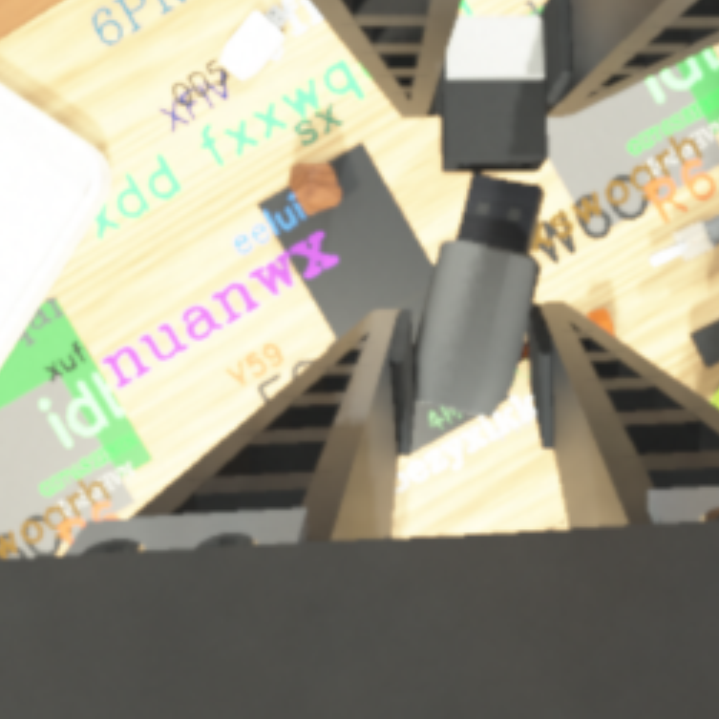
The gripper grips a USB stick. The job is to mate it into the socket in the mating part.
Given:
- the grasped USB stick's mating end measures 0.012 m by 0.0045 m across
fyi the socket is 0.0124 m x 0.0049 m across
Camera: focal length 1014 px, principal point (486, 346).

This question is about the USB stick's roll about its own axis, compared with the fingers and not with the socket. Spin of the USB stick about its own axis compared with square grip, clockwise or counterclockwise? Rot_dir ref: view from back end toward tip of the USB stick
counterclockwise

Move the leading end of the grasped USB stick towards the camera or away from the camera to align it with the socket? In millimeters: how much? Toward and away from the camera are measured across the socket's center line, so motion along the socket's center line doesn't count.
2 mm away

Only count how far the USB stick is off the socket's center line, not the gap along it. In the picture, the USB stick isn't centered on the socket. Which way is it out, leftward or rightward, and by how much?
Rightward, 2 mm

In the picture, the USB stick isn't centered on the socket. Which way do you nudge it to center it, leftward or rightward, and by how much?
Leftward, 2 mm

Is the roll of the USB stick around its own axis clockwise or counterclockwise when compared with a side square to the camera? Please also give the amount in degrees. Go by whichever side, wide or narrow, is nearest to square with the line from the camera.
14° counterclockwise

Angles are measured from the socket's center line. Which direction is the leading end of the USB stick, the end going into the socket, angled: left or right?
right

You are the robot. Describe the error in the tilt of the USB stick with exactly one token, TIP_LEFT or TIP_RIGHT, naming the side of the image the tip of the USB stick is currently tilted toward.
TIP_RIGHT

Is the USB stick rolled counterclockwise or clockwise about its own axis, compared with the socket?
counterclockwise

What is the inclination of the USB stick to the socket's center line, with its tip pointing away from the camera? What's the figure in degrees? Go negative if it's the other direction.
2
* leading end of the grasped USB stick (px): (509, 182)
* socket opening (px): (494, 166)
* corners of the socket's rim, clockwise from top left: (458, 163), (533, 162), (528, 169), (455, 170)
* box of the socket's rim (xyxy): [455, 162, 533, 170]
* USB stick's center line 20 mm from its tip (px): (480, 300)
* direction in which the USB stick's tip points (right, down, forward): [0.24, -0.97, 0.09]
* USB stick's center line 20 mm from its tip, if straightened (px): (514, 303)
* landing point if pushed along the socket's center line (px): (508, 163)
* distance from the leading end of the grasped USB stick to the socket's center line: 3 mm
